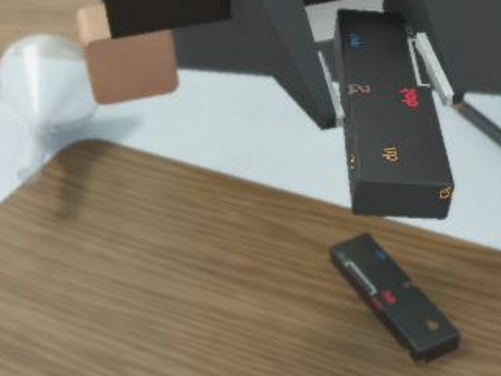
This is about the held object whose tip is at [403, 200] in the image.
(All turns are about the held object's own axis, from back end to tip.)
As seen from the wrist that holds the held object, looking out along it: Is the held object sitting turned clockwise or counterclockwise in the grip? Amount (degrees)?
counterclockwise, 8°
